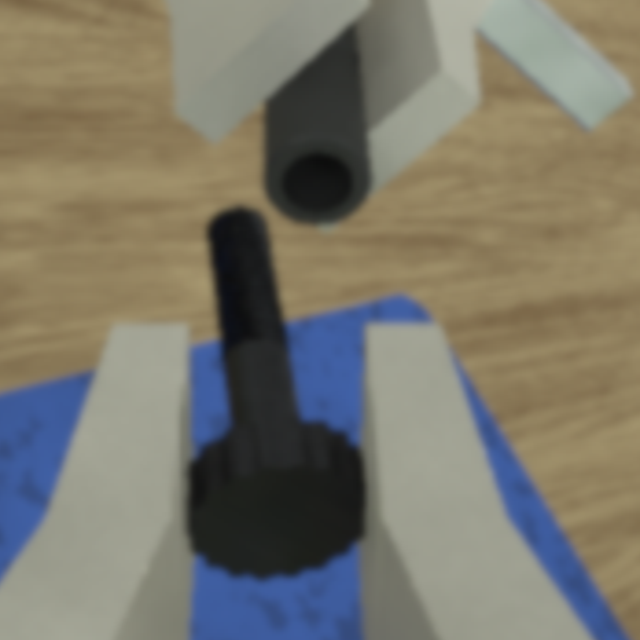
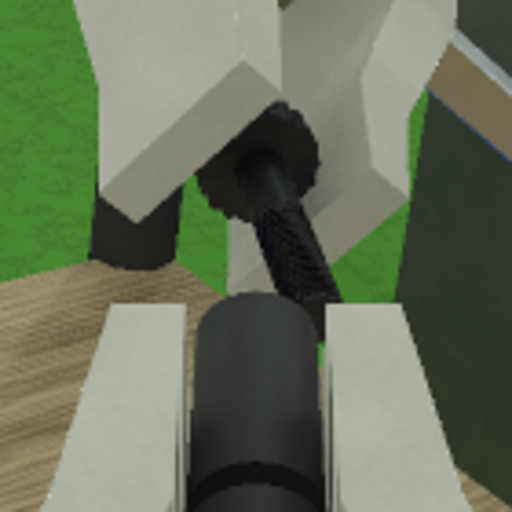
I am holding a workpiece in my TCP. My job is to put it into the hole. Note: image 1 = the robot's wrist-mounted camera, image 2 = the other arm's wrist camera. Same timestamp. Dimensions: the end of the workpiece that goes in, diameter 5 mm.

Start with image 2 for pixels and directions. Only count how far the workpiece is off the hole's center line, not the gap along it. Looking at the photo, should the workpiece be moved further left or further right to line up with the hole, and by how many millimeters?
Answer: Further left, 4.9 mm
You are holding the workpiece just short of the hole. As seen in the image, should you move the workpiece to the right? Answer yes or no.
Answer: No
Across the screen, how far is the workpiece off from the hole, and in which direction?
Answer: 4.9 mm to the right
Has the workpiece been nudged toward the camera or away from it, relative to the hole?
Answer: Away from it
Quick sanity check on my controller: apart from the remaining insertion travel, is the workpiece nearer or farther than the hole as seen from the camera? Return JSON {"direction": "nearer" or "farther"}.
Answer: {"direction": "farther"}
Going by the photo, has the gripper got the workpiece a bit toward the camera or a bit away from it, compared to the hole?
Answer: A bit away from the camera, 4.3 mm.
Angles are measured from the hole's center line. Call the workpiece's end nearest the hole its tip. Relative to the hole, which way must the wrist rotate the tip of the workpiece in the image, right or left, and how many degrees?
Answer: Left, 12 degrees
